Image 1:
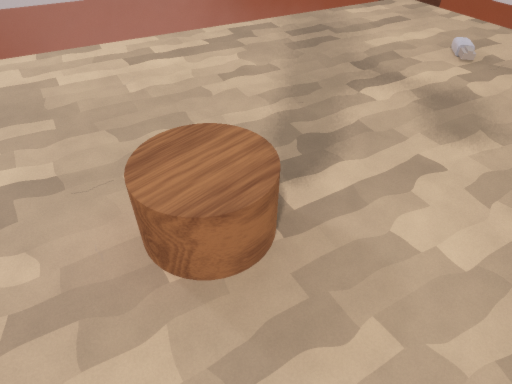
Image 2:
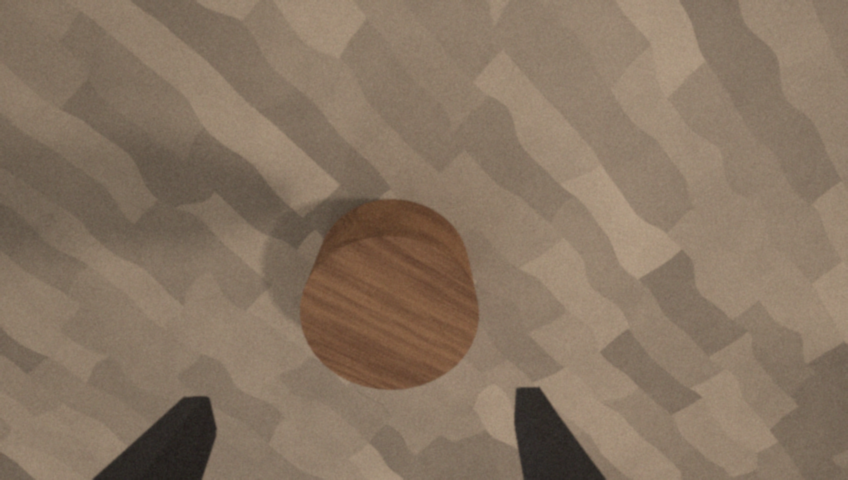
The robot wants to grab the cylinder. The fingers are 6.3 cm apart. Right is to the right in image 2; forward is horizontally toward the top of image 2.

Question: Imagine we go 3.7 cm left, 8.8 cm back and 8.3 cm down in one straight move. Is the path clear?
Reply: Yes.
